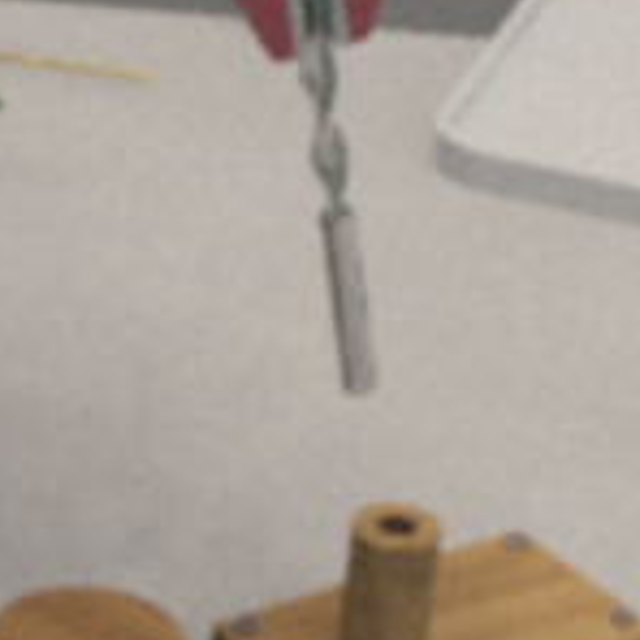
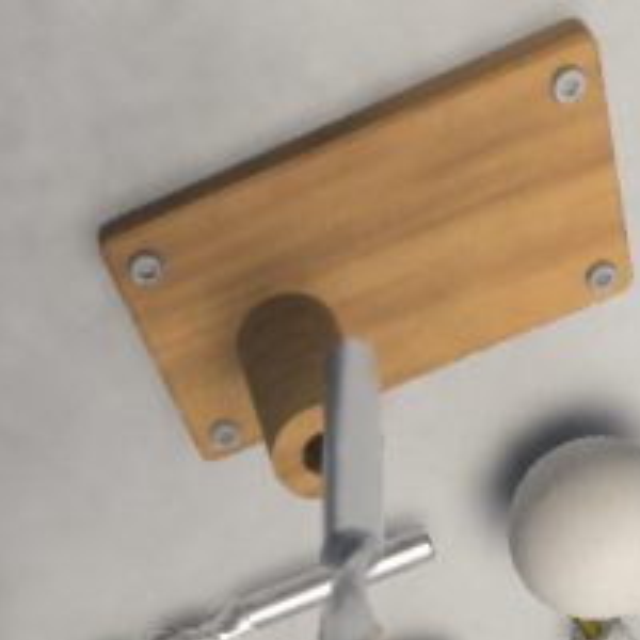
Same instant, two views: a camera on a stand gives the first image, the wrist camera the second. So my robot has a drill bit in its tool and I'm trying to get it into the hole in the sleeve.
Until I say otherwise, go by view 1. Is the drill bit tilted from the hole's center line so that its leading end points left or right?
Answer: right
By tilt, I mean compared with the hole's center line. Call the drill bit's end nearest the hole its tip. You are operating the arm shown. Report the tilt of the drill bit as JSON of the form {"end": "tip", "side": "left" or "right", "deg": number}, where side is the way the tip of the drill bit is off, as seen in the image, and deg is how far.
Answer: {"end": "tip", "side": "right", "deg": 12}
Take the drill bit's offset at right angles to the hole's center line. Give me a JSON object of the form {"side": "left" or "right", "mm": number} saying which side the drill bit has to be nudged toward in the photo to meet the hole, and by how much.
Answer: {"side": "right", "mm": 9.9}
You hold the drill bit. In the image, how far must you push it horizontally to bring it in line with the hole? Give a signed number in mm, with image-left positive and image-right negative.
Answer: -9.9 mm
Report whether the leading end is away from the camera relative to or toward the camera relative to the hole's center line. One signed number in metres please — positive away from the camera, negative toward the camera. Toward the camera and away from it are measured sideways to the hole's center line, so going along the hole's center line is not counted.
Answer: 0.0229
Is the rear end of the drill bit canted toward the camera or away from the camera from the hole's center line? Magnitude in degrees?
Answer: 5 degrees toward
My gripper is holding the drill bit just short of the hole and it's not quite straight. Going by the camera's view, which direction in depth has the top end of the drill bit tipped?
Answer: Toward the camera
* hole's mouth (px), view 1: (397, 525)
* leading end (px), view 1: (359, 388)
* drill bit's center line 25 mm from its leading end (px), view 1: (344, 274)
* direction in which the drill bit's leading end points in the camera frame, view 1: [0.13, 0.86, 0.48]
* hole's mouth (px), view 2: (327, 453)
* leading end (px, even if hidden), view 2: (352, 361)
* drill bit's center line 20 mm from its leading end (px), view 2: (352, 457)
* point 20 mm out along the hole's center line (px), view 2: (358, 539)
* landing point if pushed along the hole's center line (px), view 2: (326, 297)
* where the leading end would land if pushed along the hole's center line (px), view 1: (351, 459)
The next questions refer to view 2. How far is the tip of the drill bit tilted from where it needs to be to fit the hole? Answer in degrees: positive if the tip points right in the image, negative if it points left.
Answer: +12°
